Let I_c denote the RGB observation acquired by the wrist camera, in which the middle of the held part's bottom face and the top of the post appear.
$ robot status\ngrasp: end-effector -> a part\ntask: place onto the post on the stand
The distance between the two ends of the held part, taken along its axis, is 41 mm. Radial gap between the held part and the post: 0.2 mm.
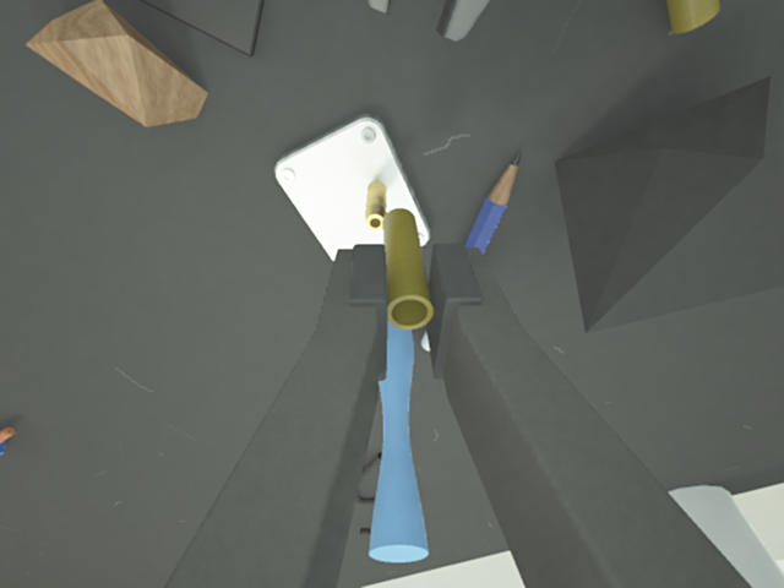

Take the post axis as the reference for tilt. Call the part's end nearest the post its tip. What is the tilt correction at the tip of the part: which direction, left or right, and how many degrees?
Right, 2°
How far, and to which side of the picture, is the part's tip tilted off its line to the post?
2° to the left
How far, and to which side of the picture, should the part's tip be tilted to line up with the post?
2° to the right
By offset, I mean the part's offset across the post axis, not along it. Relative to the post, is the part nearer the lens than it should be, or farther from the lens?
Nearer
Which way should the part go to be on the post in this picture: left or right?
left
